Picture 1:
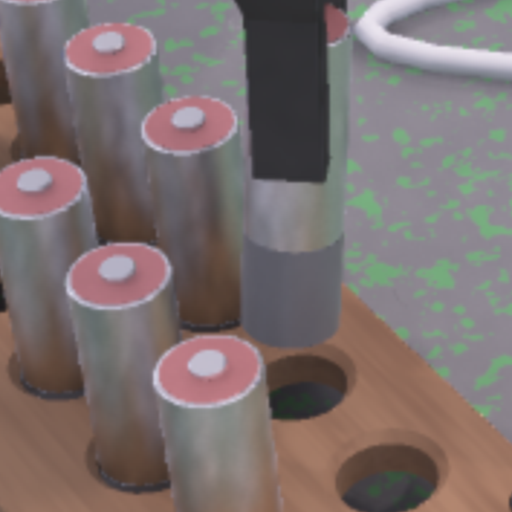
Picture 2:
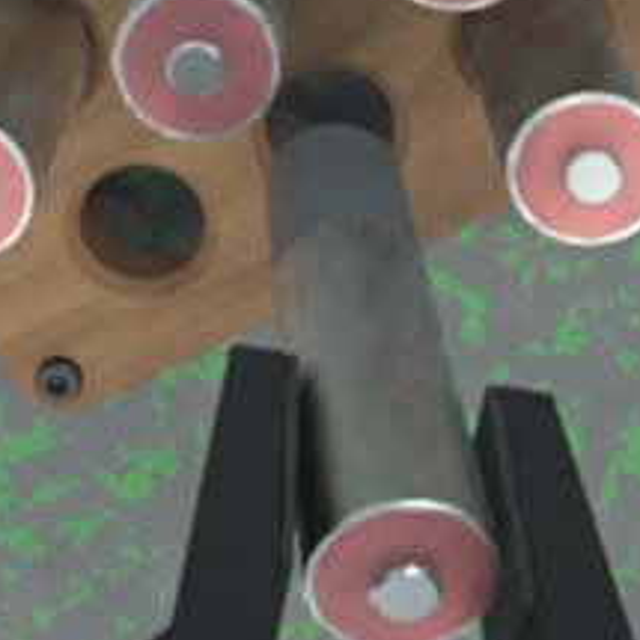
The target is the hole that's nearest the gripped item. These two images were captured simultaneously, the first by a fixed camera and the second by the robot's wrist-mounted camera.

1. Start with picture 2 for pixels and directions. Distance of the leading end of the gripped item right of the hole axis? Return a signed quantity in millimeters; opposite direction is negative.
0.0
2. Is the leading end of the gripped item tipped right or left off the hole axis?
Left
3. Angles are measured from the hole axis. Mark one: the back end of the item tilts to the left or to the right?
right
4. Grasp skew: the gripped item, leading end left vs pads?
Yes
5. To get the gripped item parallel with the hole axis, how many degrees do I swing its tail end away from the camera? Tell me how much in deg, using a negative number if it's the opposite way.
-7
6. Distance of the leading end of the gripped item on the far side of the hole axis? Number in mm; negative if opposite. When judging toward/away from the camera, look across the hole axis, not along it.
0.1
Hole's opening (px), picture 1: (296, 379)
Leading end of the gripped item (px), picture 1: (290, 322)
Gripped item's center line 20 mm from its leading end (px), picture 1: (294, 207)
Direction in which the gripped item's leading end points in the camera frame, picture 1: [-0.11, 0.85, 0.51]
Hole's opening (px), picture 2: (330, 134)
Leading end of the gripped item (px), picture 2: (332, 181)
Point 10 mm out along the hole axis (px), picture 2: (332, 175)
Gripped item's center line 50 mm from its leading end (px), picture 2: (403, 582)
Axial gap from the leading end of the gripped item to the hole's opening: 11.2 mm
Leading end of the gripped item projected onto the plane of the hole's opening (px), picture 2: (330, 135)
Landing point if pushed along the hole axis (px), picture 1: (297, 379)
